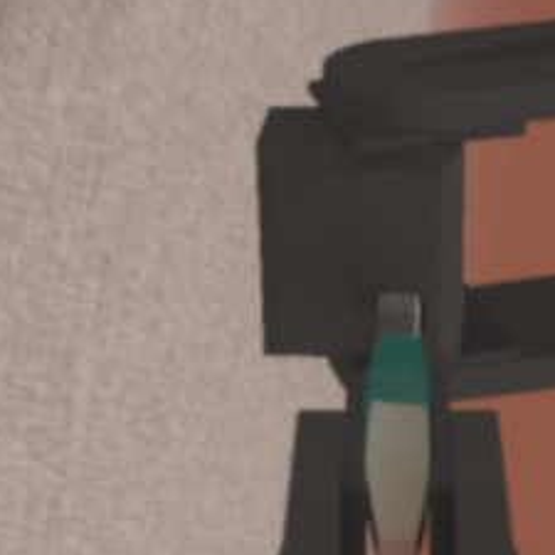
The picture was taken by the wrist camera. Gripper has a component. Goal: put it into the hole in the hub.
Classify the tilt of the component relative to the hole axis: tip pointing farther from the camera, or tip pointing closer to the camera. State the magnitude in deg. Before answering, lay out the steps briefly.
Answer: If it were straight, the component would be seen about 26° from end-on
It's seen about 25° from end-on
Its rear end leans 26 - 25 = 1° closer to the camera, so its tip points farther from the camera
Answer: 1 degree farther

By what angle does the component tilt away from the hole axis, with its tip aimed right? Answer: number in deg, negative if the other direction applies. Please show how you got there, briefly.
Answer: Tip at (398, 310)
50 mm back along its center line: (397, 525)
If it were straight, that would be at (366, 525)
The difference has a component of 30.9 px right
At about 10.1 px/mm, that's 30.9 / 10.1 = 3.1 mm
Its rear end leans asin(3.1 / 50) = 4° that way, so its tip points left
Answer: -4

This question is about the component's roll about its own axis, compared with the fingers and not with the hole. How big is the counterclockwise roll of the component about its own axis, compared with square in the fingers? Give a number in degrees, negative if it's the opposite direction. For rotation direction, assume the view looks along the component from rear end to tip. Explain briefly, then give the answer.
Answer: Across its tip, its midline runs from (379, 310) to (418, 310)
Square in the fingers, that would run from (379, 310) to (418, 310)
So it's rolled about 0°
Answer: 0

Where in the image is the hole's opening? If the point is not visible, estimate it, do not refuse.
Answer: (403, 315)

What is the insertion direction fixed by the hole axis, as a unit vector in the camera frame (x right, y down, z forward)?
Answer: [0.06, -0.43, 0.90]

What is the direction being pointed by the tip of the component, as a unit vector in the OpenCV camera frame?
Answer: [0.00, -0.43, 0.90]

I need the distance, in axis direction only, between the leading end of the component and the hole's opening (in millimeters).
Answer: 0.6

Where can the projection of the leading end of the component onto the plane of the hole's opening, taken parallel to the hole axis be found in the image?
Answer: (399, 307)

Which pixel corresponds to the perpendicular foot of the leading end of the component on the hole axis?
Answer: (403, 317)
